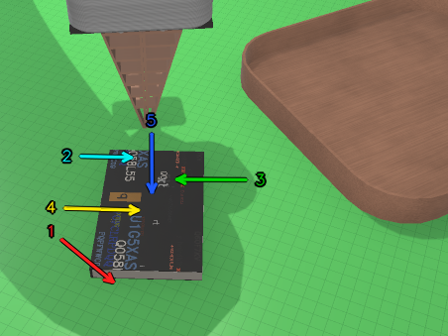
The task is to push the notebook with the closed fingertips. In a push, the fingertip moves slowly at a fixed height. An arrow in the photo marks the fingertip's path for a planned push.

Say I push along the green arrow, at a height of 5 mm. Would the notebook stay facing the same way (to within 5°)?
No.
